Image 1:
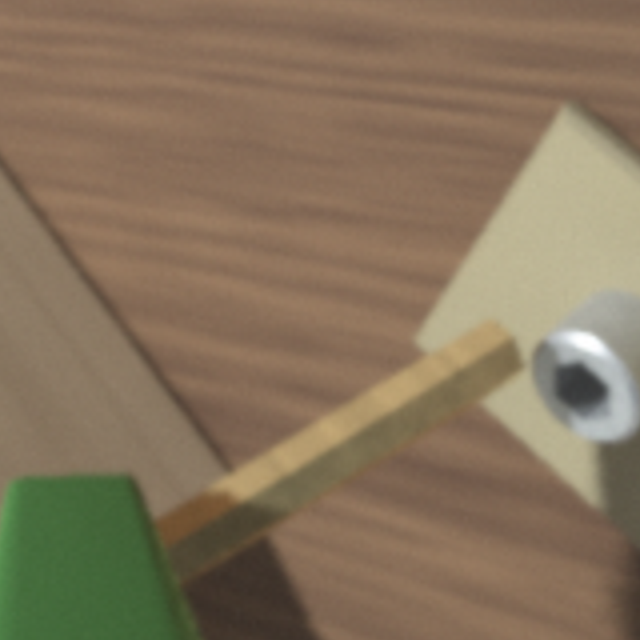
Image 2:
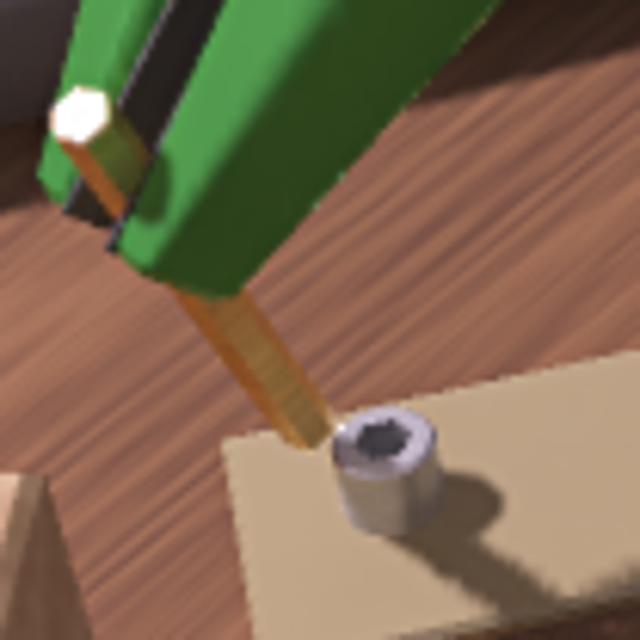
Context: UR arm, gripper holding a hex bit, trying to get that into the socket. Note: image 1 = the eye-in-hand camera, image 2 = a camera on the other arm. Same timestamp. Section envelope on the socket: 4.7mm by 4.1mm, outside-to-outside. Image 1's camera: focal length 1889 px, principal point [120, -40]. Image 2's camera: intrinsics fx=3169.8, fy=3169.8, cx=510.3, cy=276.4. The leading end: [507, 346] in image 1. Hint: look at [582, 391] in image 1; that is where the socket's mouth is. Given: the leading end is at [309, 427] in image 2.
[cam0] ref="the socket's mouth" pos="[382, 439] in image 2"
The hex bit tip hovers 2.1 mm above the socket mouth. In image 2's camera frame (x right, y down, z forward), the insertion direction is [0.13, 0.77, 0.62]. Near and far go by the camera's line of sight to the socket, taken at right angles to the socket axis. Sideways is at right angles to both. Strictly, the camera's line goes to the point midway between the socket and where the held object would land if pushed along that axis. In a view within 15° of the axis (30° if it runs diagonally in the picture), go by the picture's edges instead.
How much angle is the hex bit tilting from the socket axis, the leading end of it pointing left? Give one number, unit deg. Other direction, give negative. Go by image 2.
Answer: -13
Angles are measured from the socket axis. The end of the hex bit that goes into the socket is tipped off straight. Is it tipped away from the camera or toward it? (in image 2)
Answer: away
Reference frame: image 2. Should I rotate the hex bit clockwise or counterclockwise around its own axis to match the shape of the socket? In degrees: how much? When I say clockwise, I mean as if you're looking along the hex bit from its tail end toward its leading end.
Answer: Clockwise, 24°
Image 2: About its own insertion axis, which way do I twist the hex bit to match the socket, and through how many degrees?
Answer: Clockwise, through 24 degrees.
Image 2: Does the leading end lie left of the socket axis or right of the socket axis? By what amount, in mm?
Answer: Left, 5 mm
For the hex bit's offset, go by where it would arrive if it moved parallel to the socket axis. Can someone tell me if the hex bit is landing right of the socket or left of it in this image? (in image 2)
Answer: It's landing left of it.
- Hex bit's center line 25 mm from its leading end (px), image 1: [181, 545]
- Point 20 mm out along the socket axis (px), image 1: [404, 567]
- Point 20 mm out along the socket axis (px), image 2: [339, 231]
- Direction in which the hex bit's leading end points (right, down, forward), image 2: [0.28, 0.49, 0.83]
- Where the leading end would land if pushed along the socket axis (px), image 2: [314, 448]
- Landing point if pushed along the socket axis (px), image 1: [524, 330]
